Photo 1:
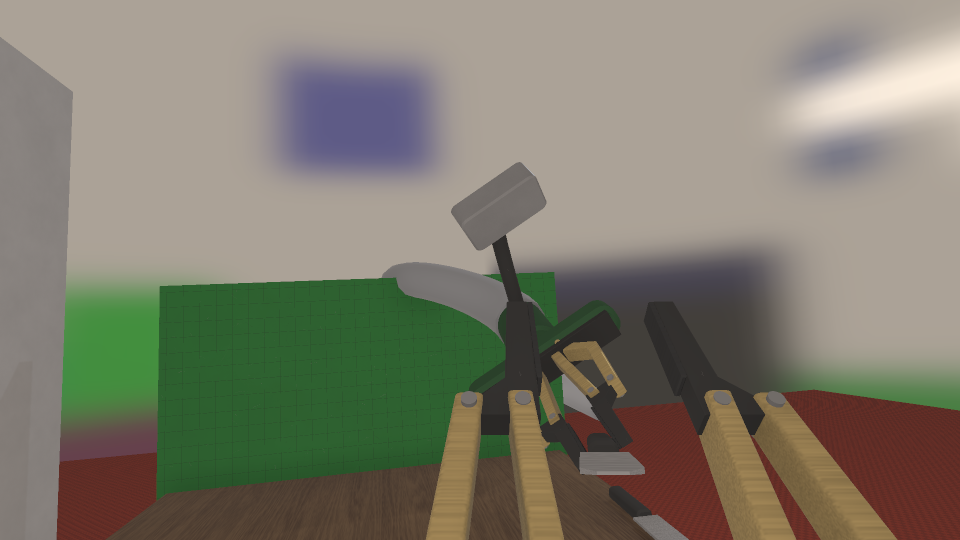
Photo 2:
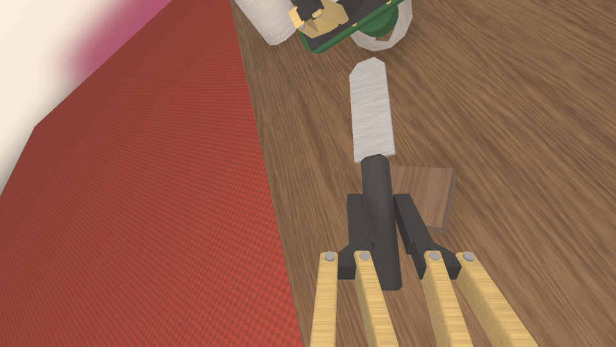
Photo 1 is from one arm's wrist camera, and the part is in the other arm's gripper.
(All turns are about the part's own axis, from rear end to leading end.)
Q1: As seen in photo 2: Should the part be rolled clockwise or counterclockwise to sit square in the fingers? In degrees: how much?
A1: Clockwise, 31.5°

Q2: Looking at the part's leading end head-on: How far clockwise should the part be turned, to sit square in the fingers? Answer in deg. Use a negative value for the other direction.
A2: -31.5
